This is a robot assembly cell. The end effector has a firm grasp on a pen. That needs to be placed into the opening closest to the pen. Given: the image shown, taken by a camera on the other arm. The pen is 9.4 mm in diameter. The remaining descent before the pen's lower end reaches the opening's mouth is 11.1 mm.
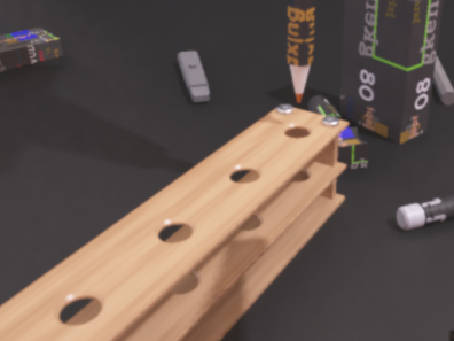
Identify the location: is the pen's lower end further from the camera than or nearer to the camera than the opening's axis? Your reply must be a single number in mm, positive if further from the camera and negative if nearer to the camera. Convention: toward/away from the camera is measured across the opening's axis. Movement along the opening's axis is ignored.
2
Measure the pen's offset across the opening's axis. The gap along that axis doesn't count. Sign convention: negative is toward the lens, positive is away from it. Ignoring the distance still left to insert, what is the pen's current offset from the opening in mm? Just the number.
2
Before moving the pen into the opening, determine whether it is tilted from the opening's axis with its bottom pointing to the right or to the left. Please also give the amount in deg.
left, 1.0°
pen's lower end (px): (298, 102)
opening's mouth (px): (297, 130)
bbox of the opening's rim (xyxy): [284, 124, 310, 136]
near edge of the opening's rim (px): (297, 136)
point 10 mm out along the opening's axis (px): (297, 107)
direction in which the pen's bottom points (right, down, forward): [-0.04, 0.86, 0.50]
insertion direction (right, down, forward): [-0.02, 0.86, 0.50]
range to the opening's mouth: 23.4 cm
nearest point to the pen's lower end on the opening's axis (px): (297, 104)
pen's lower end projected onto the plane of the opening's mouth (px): (298, 127)
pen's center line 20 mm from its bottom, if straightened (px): (299, 52)
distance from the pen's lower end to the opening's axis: 2 mm
